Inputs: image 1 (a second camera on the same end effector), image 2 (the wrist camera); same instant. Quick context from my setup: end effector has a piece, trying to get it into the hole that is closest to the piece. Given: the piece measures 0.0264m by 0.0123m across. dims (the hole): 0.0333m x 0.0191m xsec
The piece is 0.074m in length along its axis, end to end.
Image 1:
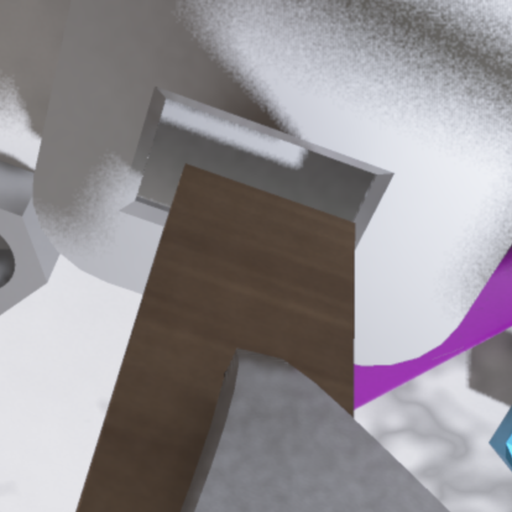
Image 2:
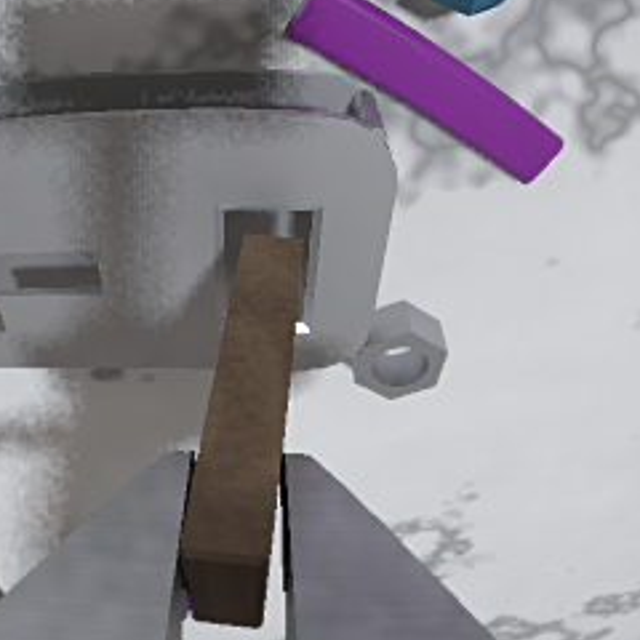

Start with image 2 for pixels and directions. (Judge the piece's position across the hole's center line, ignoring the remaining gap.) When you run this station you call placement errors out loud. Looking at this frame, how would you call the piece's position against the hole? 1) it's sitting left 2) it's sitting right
2

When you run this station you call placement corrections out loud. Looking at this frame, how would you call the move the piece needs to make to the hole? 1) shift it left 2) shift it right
1

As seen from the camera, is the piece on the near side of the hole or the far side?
near

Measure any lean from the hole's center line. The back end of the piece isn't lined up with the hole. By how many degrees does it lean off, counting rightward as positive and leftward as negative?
-6°

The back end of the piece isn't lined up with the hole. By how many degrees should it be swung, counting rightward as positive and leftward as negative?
+6°

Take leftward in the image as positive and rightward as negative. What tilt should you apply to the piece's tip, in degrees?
6°
